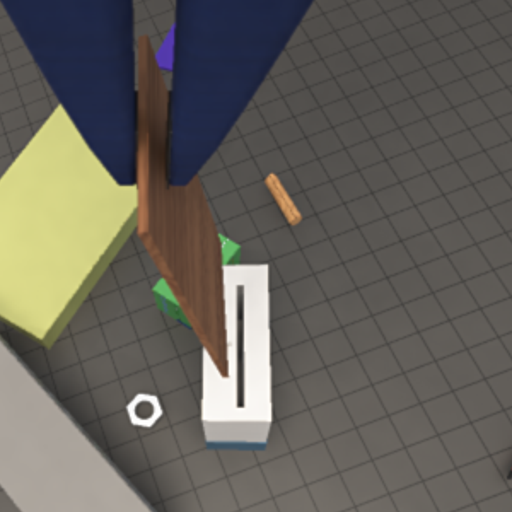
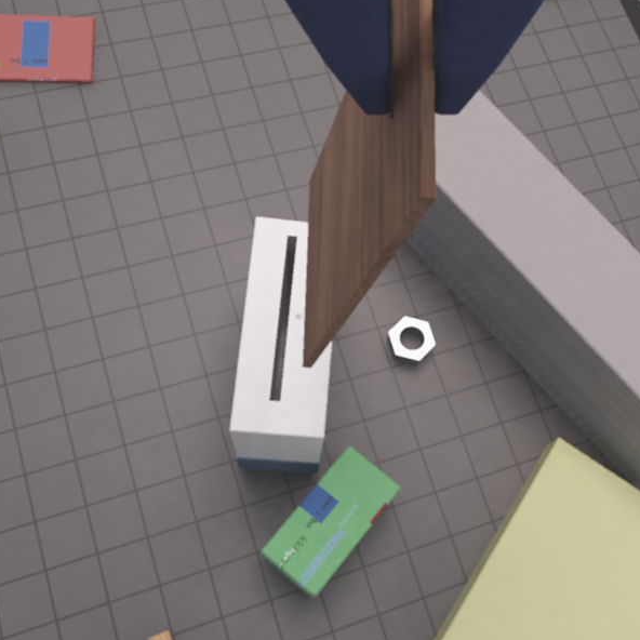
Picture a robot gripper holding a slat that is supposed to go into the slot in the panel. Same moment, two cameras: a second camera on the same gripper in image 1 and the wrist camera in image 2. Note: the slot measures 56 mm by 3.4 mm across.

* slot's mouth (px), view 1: (240, 344)
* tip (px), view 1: (222, 307)
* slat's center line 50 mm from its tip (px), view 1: (191, 236)
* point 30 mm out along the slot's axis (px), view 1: (241, 315)
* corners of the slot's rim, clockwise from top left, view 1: (236, 285), (243, 285), (244, 407), (236, 407)
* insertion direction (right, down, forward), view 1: [0.13, 0.34, 0.93]
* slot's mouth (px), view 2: (283, 315)
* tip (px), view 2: (310, 271)
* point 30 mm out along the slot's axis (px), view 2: (283, 276)
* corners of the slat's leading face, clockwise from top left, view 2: (309, 181), (317, 182), (311, 368), (302, 367)
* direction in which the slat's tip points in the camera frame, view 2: [-0.31, 0.29, 0.90]
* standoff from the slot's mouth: 36.3 mm
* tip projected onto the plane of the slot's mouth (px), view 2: (306, 318)
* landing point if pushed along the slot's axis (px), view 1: (223, 343)

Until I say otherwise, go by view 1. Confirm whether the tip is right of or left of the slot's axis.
left

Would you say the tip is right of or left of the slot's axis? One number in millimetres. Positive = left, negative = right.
7.2

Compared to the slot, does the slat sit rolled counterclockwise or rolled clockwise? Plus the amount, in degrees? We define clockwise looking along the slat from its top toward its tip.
counterclockwise, 3 degrees

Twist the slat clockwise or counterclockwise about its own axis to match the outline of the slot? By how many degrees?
clockwise, 3 degrees

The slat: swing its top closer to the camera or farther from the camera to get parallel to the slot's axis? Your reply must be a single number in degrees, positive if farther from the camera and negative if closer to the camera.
0

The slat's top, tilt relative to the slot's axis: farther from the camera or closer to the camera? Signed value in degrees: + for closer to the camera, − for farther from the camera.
0

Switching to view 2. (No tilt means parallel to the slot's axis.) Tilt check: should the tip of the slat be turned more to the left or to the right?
right

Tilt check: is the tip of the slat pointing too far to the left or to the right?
left

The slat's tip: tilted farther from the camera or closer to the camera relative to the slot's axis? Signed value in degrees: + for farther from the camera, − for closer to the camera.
1

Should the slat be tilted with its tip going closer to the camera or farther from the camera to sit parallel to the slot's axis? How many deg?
closer, 1 degree
